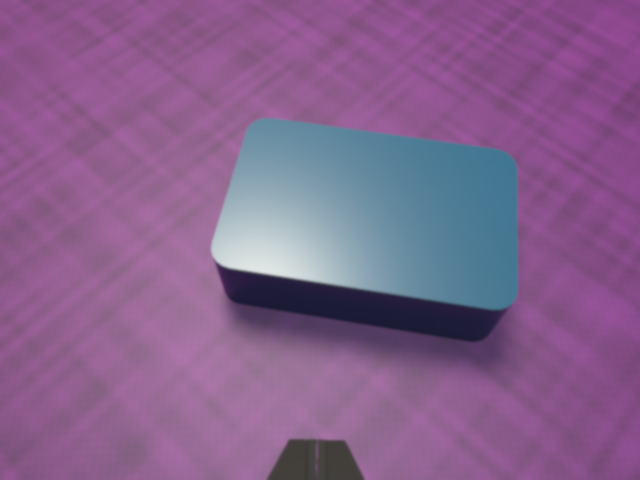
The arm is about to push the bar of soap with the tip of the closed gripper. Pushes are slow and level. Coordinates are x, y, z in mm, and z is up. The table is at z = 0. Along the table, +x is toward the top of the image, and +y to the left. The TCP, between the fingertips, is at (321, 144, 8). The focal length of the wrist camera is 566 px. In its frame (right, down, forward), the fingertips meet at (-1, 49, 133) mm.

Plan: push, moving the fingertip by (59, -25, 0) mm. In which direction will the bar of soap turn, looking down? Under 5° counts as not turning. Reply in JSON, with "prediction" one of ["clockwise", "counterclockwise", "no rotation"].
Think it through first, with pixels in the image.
The push goes from (317, 447) to (405, 232).
In the image, it goes mostly up.
The center of mass is at (367, 226). Projected to the push's height, it's at (366, 232).
The push's line passes right of the center of mass.
Pushing up, right of the center of mass, turns it counterclockwise.
Answer: {"prediction": "counterclockwise"}

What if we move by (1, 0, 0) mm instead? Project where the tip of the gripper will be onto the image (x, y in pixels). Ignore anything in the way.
(317, 442)
